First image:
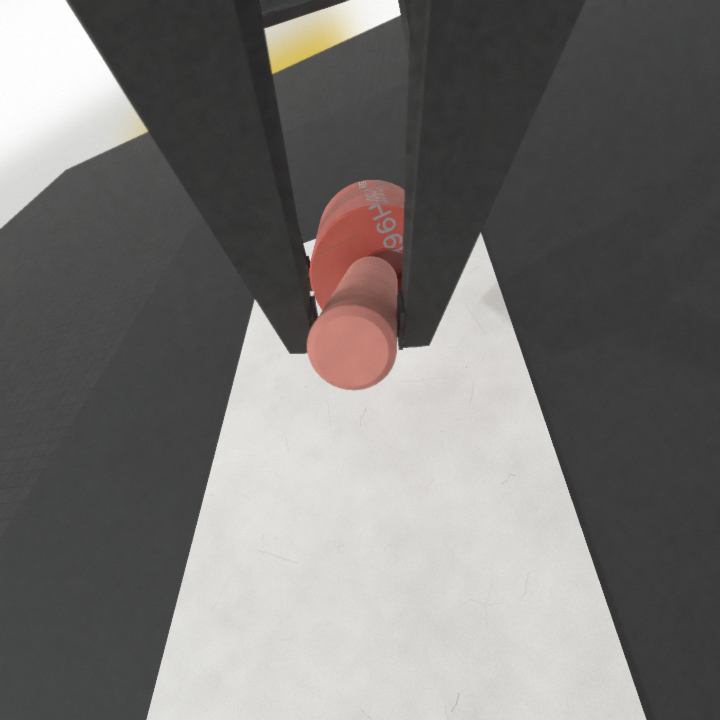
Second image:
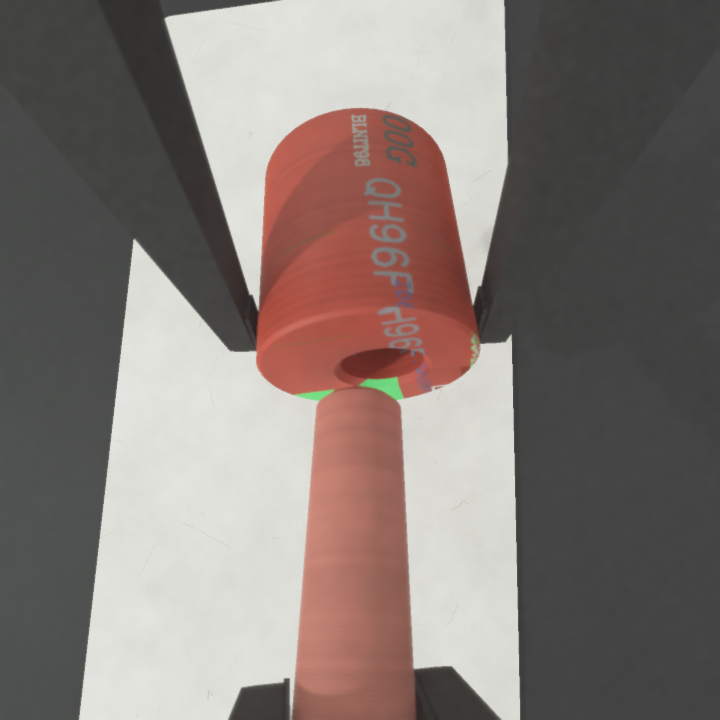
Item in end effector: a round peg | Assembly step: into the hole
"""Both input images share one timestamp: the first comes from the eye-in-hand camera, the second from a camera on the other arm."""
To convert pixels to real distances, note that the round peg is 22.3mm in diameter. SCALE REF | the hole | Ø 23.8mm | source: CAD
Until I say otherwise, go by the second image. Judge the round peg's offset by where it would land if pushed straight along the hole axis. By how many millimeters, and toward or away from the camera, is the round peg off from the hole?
4.2 mm toward the camera.

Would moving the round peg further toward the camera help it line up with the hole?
No

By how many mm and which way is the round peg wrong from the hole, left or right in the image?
7.2 mm left

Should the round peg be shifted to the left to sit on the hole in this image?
No

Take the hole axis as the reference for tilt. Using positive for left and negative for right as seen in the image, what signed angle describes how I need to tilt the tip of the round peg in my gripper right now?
3°

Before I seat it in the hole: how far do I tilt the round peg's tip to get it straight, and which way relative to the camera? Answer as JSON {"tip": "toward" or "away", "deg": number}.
{"tip": "toward", "deg": 11}

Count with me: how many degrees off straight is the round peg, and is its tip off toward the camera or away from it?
11 degrees, away from the camera.
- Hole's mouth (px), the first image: [388, 278]
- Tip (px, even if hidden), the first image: [371, 282]
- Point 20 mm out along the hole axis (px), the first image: [391, 295]
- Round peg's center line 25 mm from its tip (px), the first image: [367, 295]
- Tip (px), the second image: [358, 404]
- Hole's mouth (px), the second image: [382, 369]
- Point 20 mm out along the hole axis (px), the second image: [388, 439]
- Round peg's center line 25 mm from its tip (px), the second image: [357, 498]
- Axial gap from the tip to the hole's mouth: 11.2 mm
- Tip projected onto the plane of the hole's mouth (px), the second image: [356, 365]
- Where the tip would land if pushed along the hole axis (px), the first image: [370, 273]
